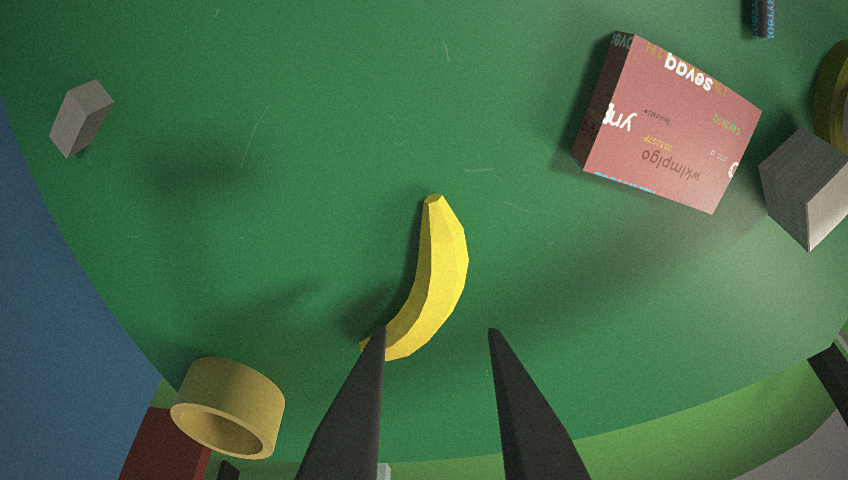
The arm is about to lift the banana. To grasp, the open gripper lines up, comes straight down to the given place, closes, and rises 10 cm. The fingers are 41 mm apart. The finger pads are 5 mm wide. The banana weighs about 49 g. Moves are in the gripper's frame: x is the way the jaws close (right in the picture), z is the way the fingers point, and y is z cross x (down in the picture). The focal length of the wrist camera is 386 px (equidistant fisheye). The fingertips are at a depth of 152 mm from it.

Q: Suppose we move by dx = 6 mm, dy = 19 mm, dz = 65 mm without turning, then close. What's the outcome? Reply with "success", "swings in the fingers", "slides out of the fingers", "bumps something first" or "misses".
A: success
